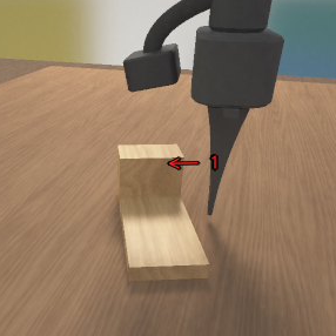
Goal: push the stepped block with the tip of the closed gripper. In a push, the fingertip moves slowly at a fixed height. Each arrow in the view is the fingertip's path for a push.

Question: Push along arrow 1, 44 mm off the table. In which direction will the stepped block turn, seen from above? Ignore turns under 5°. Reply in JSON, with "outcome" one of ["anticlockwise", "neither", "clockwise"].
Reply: {"outcome": "anticlockwise"}
